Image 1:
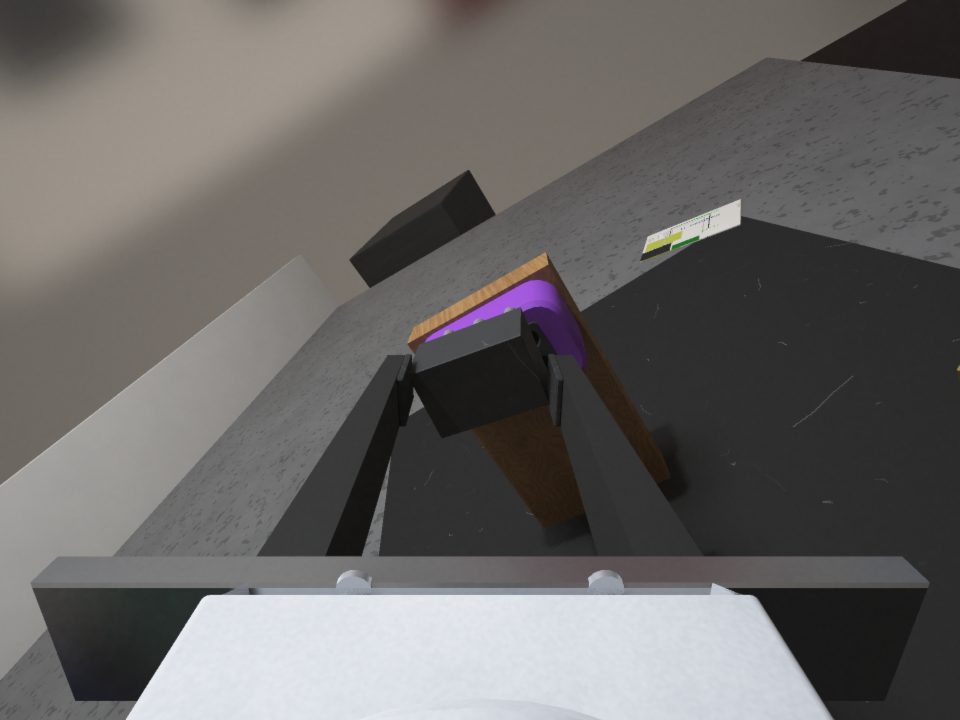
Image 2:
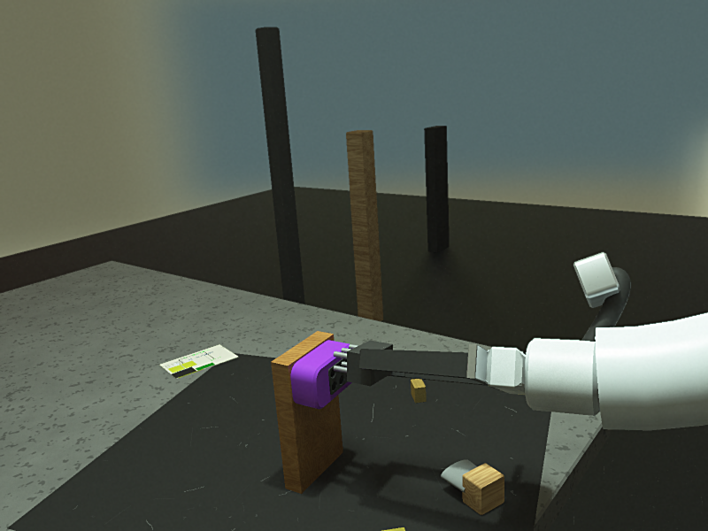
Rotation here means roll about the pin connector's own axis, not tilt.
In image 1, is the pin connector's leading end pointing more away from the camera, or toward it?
away
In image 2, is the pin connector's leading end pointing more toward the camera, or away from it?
away
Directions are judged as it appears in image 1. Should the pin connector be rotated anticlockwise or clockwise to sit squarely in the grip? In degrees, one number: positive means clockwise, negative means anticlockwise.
23
